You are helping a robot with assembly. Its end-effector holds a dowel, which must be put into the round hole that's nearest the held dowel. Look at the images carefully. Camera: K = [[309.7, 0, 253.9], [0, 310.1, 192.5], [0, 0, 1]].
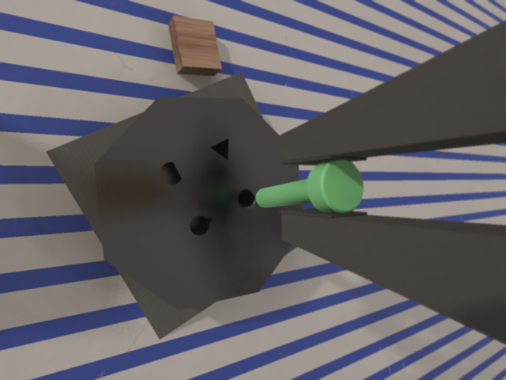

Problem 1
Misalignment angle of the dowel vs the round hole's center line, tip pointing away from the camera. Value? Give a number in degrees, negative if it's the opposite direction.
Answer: -3.6

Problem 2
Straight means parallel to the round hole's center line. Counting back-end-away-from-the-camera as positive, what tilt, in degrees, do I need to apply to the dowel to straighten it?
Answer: -3.6 degrees

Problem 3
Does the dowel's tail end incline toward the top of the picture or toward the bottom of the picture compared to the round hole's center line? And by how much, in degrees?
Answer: up, 5.5 deg

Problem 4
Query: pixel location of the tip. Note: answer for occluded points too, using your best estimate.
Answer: (263, 198)

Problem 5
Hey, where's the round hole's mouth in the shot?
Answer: (247, 198)

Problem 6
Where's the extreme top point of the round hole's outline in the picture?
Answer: (247, 190)

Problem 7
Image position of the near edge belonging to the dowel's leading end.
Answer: (256, 197)

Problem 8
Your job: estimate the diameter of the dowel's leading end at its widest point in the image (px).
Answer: 16 px

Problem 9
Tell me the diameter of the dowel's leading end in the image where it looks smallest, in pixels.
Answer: 14 px

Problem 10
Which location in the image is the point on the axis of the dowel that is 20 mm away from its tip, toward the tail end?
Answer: (295, 193)

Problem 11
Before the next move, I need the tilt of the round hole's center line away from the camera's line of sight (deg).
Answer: 20.3 deg

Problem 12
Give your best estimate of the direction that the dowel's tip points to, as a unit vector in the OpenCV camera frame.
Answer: [-0.43, 0.09, 0.90]

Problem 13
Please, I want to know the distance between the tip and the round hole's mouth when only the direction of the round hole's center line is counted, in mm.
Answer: 17.2 mm

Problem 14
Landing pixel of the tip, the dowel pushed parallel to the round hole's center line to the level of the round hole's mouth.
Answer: (246, 197)

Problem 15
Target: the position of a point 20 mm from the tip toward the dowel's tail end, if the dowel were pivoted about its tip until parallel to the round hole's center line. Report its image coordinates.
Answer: (291, 199)
